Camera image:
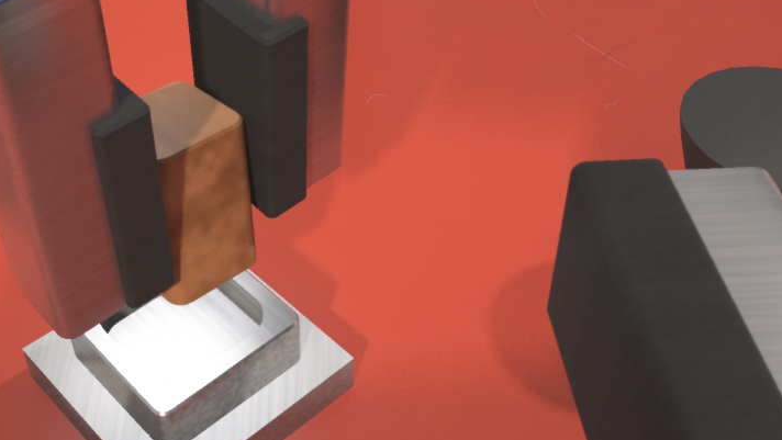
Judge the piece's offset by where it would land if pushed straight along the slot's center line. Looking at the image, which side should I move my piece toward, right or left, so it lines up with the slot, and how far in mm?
Left, 3 mm
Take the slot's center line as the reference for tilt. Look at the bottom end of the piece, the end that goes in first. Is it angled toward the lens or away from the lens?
toward
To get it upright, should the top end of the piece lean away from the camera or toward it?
toward
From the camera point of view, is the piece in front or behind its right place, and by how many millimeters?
Behind, 2 mm
